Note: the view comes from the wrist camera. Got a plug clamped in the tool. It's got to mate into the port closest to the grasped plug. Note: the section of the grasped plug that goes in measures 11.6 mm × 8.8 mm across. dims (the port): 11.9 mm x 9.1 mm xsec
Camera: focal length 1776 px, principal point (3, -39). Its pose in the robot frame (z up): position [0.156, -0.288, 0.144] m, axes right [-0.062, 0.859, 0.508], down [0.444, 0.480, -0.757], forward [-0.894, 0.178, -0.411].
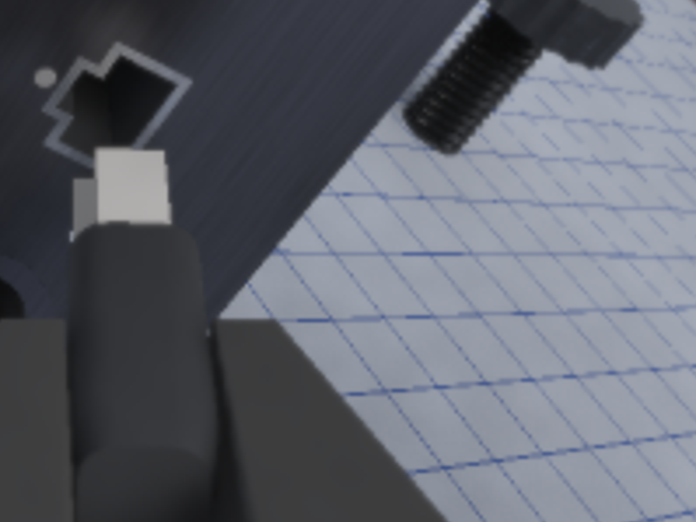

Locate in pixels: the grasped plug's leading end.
(128, 200)
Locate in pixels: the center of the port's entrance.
(117, 112)
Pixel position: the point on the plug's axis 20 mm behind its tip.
(134, 314)
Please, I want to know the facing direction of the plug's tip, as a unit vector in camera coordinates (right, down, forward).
[0.04, -0.39, 0.92]
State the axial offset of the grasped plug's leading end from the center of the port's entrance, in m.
0.0054 m
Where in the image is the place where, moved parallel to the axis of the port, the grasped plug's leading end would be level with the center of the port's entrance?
(125, 168)
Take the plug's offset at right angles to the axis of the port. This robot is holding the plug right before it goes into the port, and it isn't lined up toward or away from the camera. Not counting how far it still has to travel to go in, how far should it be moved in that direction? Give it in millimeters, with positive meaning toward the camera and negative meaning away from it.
+6.9 mm
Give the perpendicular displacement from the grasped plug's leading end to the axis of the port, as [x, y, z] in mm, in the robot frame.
[0.3, -4.3, 5.3]
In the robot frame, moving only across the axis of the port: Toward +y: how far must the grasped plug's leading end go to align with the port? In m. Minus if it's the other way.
-0.0043
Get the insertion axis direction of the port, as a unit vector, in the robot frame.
[-1.00, -0.07, 0.00]
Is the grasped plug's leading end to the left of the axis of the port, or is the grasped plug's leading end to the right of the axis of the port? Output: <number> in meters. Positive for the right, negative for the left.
0.0002
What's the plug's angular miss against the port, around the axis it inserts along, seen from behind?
30.5 degrees counterclockwise
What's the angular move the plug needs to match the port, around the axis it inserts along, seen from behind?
30.5 degrees clockwise
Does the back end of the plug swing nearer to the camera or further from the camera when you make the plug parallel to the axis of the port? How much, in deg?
further, 6.0°
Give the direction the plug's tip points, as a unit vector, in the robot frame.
[-1.00, 0.01, -0.07]
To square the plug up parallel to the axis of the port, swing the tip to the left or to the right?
left
